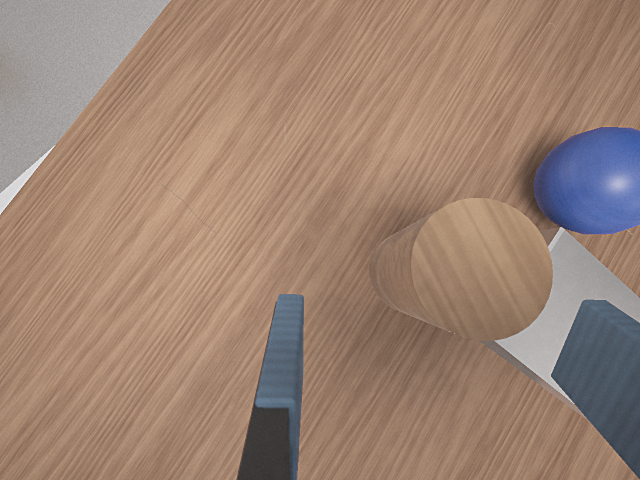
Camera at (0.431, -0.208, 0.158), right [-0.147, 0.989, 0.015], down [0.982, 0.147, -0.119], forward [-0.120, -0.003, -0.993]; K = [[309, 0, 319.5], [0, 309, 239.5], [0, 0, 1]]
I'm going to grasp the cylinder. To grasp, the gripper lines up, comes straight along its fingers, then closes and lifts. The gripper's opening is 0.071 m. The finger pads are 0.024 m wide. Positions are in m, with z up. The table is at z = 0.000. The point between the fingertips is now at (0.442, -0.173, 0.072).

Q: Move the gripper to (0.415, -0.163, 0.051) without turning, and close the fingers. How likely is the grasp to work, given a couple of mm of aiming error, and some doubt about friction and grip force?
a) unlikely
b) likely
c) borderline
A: b
